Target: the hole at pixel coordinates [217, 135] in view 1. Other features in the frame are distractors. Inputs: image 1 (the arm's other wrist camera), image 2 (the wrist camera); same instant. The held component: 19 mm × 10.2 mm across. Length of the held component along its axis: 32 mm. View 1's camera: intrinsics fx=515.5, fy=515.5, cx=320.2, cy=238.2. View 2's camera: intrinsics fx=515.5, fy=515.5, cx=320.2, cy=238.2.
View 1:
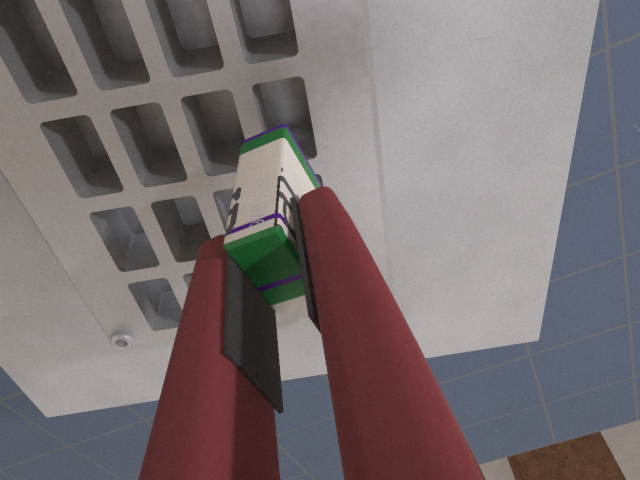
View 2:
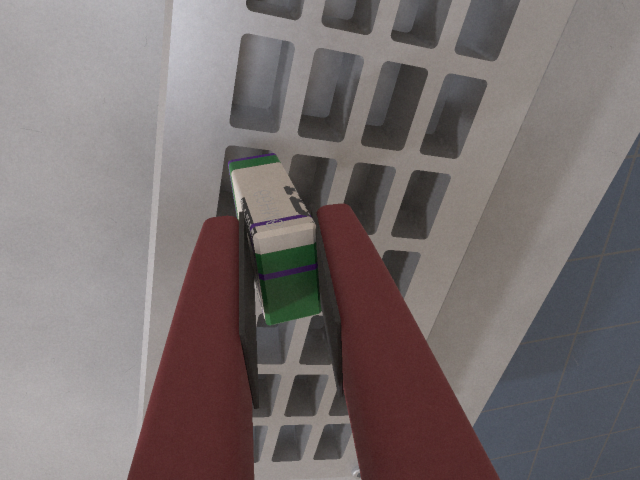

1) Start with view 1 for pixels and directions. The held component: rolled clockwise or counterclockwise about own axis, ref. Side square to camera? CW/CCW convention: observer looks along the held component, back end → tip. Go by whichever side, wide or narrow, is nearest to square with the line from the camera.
Counterclockwise
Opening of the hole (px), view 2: [307, 193]
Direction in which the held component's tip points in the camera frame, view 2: [-0.28, -0.50, 0.82]
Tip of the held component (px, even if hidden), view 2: [257, 195]
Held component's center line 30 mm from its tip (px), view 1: [278, 269]
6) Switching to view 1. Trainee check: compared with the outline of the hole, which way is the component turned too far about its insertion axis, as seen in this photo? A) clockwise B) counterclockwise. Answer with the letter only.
B
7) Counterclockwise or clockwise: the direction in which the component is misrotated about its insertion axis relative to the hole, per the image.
counterclockwise
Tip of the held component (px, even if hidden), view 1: [285, 166]
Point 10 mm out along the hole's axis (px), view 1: [214, 158]
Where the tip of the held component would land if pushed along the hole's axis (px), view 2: [252, 172]
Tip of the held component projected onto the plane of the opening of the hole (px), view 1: [284, 140]
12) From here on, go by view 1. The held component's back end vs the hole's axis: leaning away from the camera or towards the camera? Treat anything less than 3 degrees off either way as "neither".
Away
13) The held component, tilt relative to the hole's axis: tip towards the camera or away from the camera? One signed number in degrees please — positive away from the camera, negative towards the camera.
-4
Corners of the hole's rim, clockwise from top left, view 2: [292, 153], [338, 159], [320, 230], [277, 226]
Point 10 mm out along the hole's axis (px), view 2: [314, 214]
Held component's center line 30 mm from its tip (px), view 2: [288, 273]
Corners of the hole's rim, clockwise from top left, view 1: [178, 97], [230, 88], [253, 169], [206, 177]
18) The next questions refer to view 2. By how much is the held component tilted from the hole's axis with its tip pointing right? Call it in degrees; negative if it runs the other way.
-5
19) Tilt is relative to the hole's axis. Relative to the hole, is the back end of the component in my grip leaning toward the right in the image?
Yes
